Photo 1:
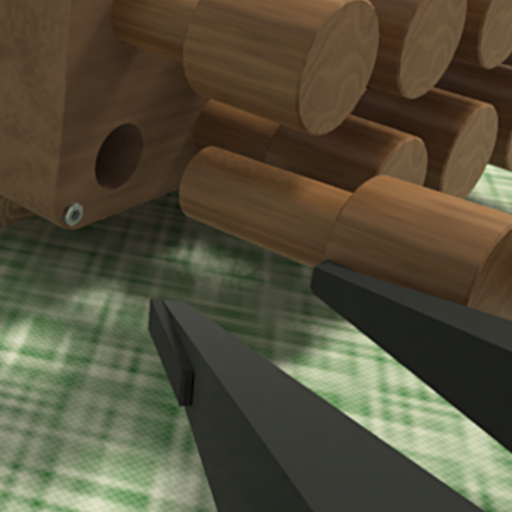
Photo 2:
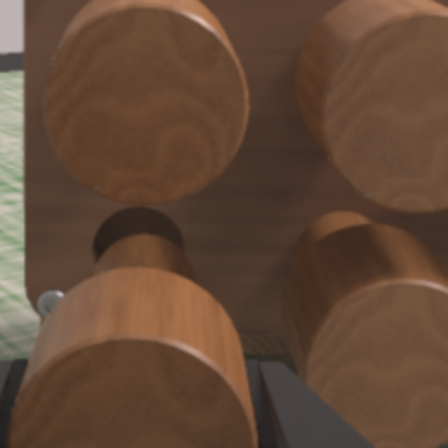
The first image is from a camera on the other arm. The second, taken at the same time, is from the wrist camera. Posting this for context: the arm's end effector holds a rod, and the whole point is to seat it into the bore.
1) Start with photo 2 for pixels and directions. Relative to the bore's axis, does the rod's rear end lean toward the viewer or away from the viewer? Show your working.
If it were straight, the rod would be seen about 20° from end-on
It's seen about 16° from end-on
Its rear end leans 20 - 16 = 4° toward the viewer, so its tip points away from the viewer
So: toward
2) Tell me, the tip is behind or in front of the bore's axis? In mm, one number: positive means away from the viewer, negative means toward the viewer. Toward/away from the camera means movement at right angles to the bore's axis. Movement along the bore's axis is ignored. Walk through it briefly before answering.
Photo 2: tip at (144, 284), bore at (138, 251)
Photo 1: tip at (203, 182), bore at (119, 156)
Let g be the gap along the axis, d the offset away from photo 2's camera, and s the offset to the right in photo 2
s ≈ 0.9 mm
In photo 2 it looks 5.4 mm out along the axis: 0.32 g + 0.95 d - 0.01 s = 5.4
In photo 1 it looks 19.4 mm out along the axis: 0.81 g + 0.3 d + 0.5 s = 19.4
Solving: g = 24.3 mm, d = -2.5 mm
So: -2.5
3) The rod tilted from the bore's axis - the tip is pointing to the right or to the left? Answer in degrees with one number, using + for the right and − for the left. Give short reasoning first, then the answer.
Tip at (144, 284)
50 mm back along its center line: (135, 400)
If it were straight, that would be at (145, 425)
The difference has a component of 10.1 px to the left
At about 8.24 px/mm, that's 10.1 / 8.24 = 1.2 mm
Its rear end leans asin(1.2 / 50) = 1° that way, so its tip points to the right
So: 1
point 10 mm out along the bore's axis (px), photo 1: (151, 171)
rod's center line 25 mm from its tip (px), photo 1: (300, 218)
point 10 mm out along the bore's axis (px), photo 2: (138, 269)
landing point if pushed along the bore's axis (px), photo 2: (143, 238)
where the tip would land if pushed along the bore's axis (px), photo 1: (122, 147)
